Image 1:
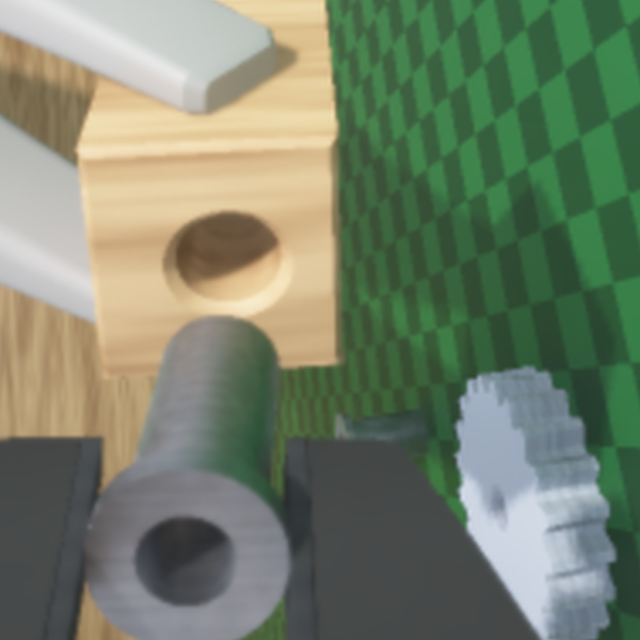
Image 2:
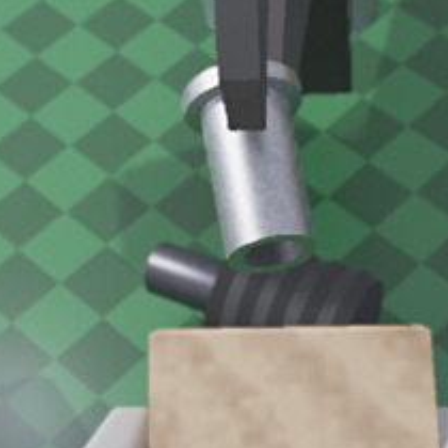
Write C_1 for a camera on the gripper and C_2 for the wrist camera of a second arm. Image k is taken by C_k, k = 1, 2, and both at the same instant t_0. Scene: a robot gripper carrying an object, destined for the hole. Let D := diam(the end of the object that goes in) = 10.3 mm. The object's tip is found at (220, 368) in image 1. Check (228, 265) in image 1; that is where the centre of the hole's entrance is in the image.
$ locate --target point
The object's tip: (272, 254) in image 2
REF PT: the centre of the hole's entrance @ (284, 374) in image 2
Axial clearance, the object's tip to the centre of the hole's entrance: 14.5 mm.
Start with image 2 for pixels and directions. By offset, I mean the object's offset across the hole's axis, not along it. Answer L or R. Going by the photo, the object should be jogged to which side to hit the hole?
R

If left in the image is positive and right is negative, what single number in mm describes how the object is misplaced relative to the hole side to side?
+0.8 mm

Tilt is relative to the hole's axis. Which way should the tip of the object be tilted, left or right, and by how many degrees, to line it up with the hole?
Left, 8 degrees

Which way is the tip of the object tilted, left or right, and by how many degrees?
Right, 8 degrees

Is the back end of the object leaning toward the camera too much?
Yes

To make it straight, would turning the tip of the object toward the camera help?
Yes

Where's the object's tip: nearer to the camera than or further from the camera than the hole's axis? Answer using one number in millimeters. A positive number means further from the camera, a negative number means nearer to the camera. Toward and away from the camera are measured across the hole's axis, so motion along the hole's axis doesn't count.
0.0
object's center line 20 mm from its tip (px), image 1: (186, 556)
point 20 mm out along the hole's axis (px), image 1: (216, 428)
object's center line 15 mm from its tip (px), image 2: (248, 135)
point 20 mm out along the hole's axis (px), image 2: (278, 209)
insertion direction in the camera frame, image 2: [0.04, 0.95, -0.30]
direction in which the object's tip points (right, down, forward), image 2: [0.18, 0.95, -0.24]
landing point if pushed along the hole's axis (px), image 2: (276, 374)
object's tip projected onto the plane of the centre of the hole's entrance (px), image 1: (228, 258)
